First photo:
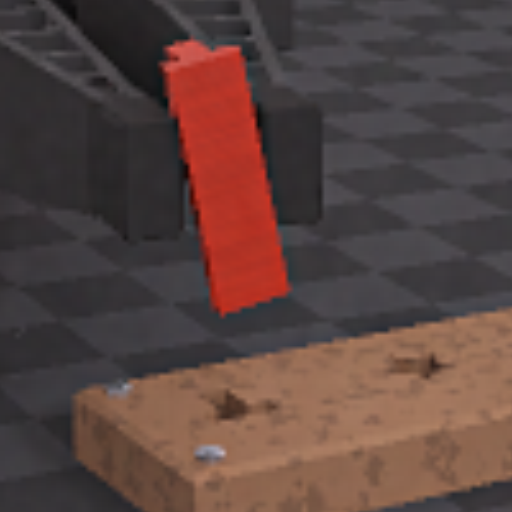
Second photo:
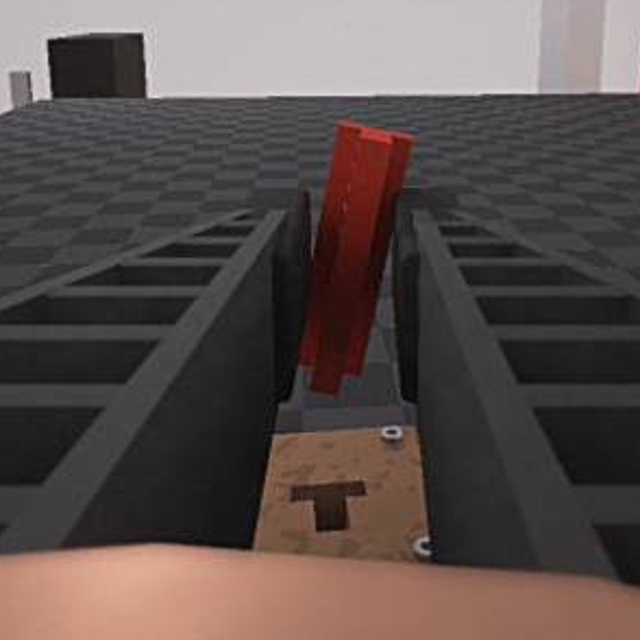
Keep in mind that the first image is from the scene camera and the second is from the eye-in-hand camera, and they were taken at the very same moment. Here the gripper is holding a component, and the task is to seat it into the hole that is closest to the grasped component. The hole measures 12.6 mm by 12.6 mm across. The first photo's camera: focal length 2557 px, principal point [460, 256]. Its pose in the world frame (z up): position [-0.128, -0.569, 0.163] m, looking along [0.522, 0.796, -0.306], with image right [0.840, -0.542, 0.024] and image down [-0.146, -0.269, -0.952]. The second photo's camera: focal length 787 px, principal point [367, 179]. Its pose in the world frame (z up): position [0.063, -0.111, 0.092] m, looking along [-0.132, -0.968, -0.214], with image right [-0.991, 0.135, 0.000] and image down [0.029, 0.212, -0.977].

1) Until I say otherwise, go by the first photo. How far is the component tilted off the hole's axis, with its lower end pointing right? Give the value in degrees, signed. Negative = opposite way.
+11
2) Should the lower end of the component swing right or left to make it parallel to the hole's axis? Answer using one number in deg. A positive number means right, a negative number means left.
-11
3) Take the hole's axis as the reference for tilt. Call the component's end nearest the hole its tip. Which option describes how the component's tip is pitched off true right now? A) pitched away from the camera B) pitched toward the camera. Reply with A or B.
A
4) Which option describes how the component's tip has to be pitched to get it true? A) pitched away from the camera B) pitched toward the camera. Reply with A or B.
B
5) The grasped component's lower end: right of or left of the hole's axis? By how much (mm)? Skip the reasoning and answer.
Right, 2.3 mm
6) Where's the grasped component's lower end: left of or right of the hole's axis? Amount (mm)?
Right, 2.3 mm
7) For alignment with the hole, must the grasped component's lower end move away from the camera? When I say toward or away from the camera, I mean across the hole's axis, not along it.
Yes
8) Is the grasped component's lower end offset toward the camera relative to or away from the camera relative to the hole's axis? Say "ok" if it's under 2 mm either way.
Toward
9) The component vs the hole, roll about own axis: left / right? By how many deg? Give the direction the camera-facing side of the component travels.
Left, 8°
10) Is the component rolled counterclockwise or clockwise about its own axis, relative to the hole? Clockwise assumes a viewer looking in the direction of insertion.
Clockwise
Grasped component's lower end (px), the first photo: [242, 292]
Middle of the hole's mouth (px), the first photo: [228, 403]
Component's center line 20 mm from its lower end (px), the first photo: [217, 175]
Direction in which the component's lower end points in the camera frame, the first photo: [0.16, 0.91, 0.38]
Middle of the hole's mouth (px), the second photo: [330, 506]
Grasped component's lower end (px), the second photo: [325, 376]
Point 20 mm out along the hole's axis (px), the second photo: [329, 392]
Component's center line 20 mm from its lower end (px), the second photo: [349, 261]
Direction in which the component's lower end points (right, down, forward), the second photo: [-0.20, 0.96, 0.21]
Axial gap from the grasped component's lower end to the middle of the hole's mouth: 20.5 mm
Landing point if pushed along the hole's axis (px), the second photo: [326, 489]
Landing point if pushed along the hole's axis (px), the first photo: [242, 412]
